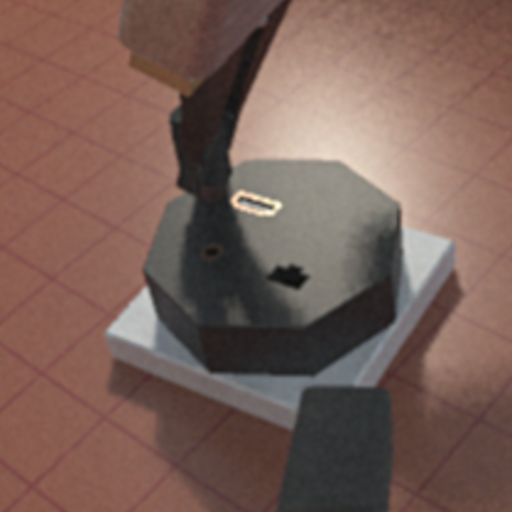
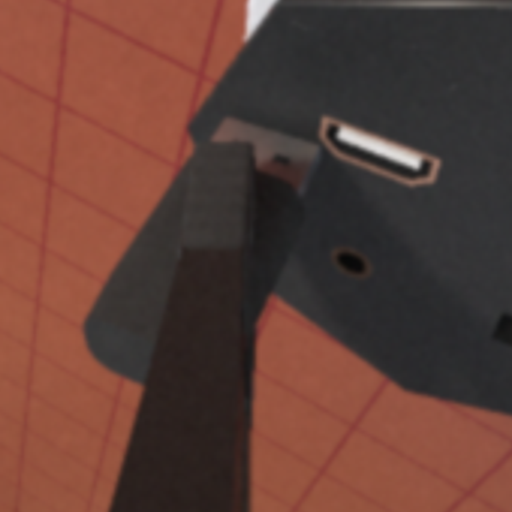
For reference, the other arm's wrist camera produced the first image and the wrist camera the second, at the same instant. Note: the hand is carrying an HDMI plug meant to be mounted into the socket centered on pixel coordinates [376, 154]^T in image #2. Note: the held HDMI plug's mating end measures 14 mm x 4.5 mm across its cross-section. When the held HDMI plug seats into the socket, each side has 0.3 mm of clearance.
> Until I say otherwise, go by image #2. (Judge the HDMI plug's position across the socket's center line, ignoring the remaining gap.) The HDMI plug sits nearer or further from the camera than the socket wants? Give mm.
Further, 6.5 mm.
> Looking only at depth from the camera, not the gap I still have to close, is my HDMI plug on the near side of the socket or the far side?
It's on the far side.
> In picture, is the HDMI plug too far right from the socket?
No
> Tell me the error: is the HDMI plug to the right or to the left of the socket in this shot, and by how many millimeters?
To the left, 13.2 millimeters
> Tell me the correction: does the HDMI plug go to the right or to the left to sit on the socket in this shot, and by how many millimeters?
To the right, 13.2 millimeters
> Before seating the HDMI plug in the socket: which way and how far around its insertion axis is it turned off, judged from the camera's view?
counterclockwise 6.2°
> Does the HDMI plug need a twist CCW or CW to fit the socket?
It needs a 6.2° twist CW.
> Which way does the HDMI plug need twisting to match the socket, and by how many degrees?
Clockwise, 6.2°
